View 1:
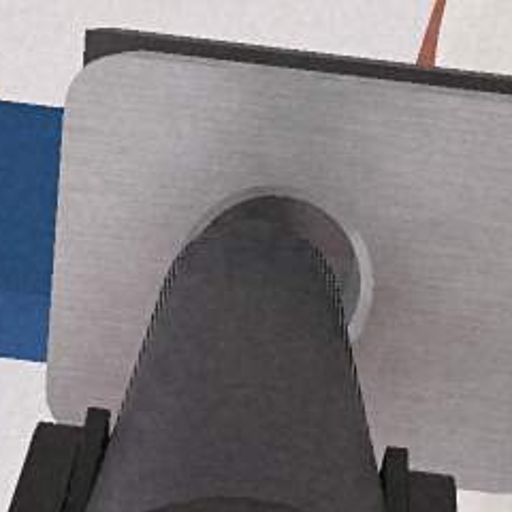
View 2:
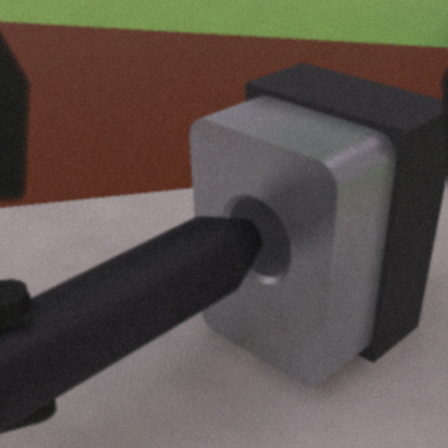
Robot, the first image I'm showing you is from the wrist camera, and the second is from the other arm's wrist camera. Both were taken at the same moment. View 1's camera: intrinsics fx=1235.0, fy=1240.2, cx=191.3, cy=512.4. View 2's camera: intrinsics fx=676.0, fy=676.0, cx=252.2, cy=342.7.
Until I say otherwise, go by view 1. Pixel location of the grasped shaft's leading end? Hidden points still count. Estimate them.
[251, 286]
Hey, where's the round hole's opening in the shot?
[272, 287]
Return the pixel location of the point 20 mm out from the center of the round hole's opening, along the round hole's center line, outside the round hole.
[269, 312]
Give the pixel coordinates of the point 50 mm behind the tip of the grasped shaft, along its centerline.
[245, 372]
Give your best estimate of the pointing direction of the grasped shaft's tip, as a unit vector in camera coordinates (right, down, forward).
[0.06, -0.40, 0.91]
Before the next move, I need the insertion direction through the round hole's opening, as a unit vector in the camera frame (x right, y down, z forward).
[0.08, -0.37, 0.92]
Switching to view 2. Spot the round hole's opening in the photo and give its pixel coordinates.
[255, 240]
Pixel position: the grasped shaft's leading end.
[248, 236]
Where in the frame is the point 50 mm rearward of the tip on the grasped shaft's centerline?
[138, 296]
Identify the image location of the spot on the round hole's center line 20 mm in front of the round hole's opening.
[216, 261]
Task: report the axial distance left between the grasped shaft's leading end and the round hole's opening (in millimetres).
4.2 mm
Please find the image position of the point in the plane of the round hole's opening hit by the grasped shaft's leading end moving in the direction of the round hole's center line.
[256, 232]
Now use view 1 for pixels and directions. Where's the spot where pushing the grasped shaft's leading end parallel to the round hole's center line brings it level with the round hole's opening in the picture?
[251, 281]
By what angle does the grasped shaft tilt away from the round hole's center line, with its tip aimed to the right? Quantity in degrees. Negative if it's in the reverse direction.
-1
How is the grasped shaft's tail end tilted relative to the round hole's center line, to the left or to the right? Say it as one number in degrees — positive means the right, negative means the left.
1
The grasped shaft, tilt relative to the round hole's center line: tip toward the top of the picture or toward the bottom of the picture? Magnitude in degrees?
Up, 2°
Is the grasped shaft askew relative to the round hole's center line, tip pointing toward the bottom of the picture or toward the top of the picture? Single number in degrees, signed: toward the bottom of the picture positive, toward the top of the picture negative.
-2
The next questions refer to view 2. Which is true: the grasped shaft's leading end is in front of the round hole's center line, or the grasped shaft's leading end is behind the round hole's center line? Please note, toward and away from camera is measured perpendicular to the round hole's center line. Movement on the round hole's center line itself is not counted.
In front
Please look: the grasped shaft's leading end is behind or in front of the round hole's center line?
In front
